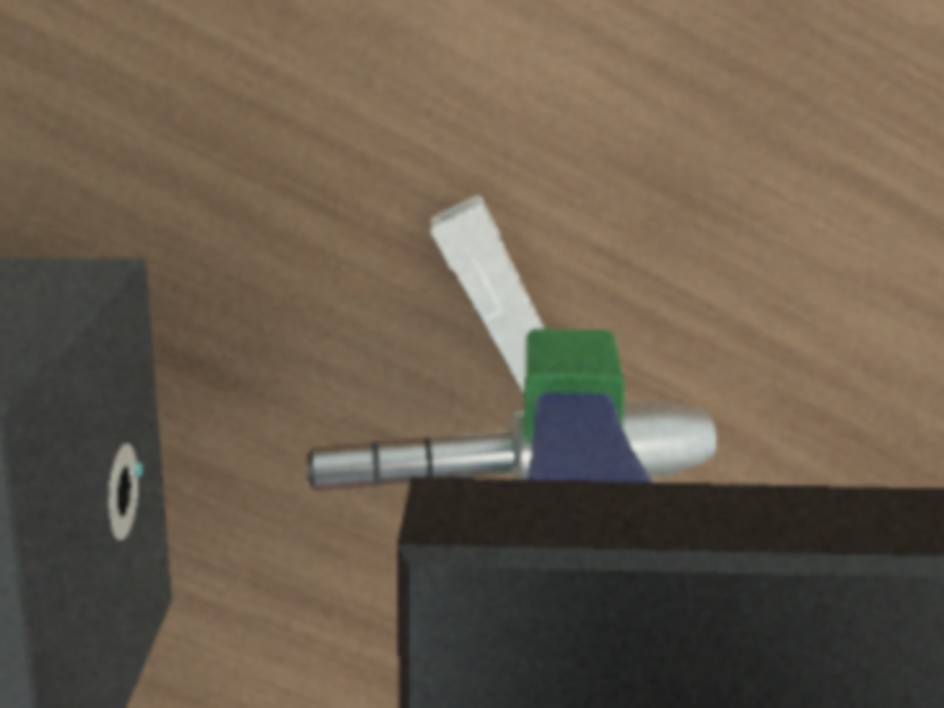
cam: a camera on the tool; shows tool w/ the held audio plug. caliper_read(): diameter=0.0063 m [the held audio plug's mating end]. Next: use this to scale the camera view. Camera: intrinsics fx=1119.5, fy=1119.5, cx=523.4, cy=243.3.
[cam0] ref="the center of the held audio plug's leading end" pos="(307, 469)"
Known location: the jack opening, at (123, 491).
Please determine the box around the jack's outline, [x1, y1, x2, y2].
[116, 465, 131, 517]
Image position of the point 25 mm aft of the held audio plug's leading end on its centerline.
(481, 454)
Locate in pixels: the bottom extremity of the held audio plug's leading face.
(308, 485)
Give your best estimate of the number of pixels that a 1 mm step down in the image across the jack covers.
7.4
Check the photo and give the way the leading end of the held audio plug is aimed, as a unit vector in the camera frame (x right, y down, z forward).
[-0.98, 0.05, -0.21]
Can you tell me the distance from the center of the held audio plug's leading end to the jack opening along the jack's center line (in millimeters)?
24.8
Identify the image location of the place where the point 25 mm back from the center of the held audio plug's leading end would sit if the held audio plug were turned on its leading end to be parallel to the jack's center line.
(484, 468)
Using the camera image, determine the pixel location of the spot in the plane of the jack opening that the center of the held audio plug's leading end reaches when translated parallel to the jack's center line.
(128, 471)
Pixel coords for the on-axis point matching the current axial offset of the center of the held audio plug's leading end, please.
(305, 489)
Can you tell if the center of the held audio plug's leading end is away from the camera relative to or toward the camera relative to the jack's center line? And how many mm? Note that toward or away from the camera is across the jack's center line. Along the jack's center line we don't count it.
1.6 mm away
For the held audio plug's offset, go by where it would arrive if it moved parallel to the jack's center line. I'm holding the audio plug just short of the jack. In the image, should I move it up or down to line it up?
down
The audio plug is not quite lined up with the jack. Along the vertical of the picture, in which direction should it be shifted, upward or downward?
Downward
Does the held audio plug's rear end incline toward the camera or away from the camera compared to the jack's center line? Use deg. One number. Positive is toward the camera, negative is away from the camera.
-7.7
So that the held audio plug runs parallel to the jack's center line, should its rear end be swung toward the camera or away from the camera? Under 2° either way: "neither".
Toward
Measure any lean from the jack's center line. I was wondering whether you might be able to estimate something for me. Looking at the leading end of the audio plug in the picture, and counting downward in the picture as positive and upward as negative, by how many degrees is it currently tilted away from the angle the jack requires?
+4.6°
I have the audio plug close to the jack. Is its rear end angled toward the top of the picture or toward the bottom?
Top
